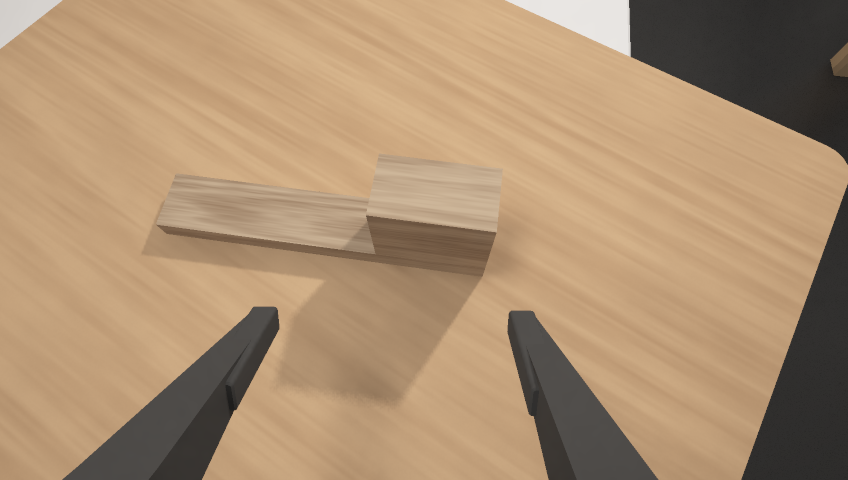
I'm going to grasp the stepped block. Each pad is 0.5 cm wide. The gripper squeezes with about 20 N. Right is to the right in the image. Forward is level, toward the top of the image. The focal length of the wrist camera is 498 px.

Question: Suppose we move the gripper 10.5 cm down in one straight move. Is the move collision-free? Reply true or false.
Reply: false

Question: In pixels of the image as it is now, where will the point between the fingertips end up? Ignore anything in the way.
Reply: (406, 373)

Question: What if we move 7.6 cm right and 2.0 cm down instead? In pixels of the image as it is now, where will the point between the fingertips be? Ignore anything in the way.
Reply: (625, 334)

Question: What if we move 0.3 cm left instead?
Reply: (382, 319)

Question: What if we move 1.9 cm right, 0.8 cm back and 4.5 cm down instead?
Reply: (449, 371)

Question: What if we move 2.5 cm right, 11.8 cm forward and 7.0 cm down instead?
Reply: (455, 128)

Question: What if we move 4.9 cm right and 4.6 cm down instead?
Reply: (529, 349)

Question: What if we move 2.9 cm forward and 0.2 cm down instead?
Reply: (395, 233)
